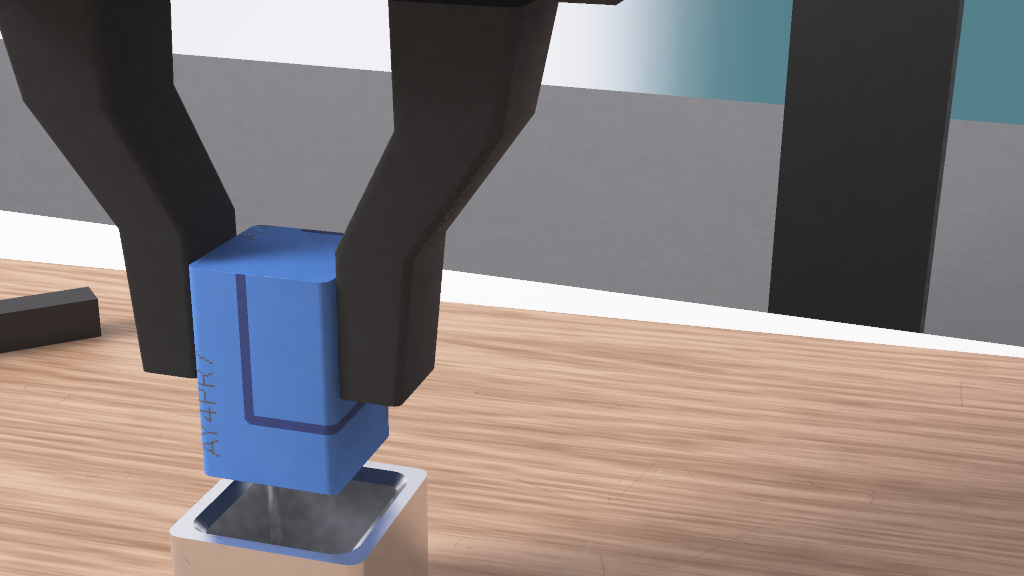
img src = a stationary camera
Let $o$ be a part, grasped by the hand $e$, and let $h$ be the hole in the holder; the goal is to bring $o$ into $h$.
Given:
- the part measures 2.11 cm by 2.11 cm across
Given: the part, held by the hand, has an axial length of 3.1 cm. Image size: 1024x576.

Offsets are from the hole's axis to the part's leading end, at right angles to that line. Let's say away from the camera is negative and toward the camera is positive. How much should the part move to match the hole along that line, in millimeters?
+6 mm
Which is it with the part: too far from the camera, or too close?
Too far from the camera, 6 mm.
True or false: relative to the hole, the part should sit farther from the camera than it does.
False
